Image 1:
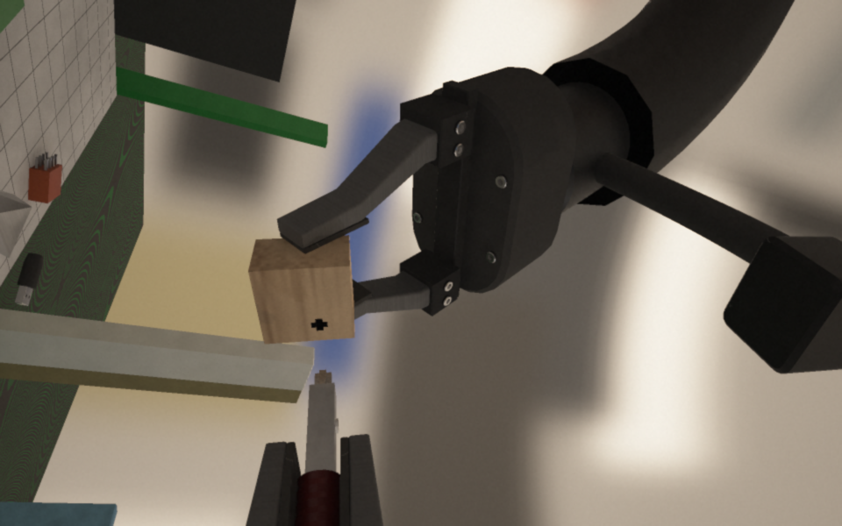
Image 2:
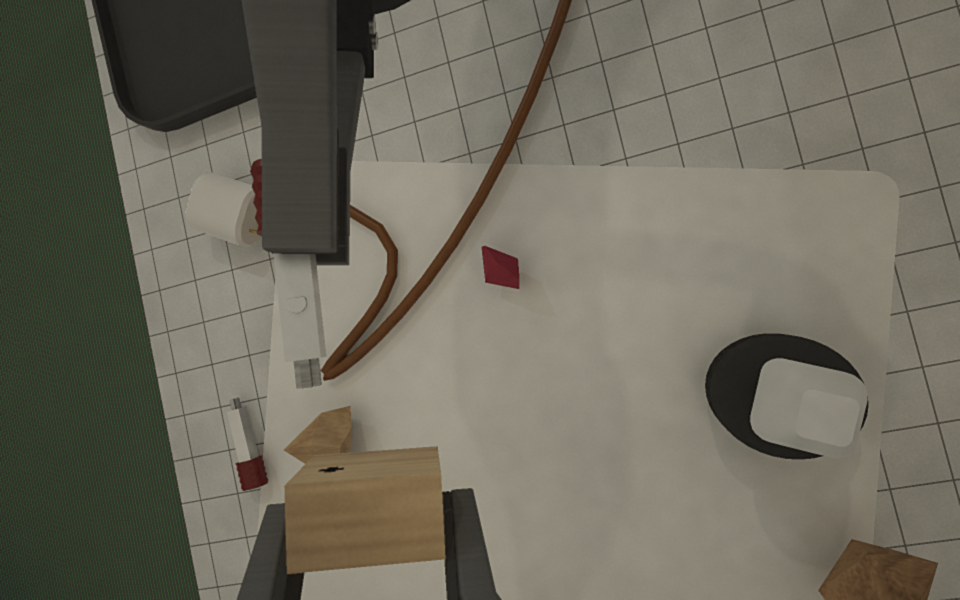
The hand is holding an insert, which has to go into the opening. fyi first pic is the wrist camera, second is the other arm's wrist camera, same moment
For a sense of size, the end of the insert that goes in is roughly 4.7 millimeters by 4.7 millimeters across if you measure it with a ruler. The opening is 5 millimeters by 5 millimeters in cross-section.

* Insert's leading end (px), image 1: [323, 374]
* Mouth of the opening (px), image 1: [319, 324]
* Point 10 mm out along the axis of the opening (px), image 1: [318, 348]
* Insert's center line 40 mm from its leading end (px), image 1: [319, 517]
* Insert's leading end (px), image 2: [309, 386]
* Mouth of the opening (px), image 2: [331, 469]
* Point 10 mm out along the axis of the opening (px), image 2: [329, 420]
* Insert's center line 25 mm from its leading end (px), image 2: [296, 265]
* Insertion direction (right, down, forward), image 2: [0.05, 1.00, -0.07]
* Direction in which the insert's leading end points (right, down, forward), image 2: [0.12, 0.99, -0.06]
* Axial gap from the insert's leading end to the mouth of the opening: 17.1 mm
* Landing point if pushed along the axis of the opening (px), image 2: [312, 472]
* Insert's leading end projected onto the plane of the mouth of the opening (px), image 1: [325, 332]
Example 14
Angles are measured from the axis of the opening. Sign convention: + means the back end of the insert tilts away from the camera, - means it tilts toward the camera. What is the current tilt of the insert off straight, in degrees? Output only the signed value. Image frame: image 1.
+4
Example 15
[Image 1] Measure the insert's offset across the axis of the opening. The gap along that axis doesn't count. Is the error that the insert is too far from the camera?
Yes
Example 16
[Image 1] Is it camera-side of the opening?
No.
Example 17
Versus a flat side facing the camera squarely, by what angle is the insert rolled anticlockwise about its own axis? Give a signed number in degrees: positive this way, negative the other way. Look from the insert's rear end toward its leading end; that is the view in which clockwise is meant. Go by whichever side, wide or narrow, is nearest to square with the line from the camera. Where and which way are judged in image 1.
+6
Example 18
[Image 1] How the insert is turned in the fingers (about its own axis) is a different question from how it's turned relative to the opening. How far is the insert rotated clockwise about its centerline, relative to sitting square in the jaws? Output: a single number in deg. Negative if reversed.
0
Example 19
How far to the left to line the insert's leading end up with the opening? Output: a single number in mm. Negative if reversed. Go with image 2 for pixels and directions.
-3.8
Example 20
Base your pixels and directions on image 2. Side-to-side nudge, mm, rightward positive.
3.8 mm
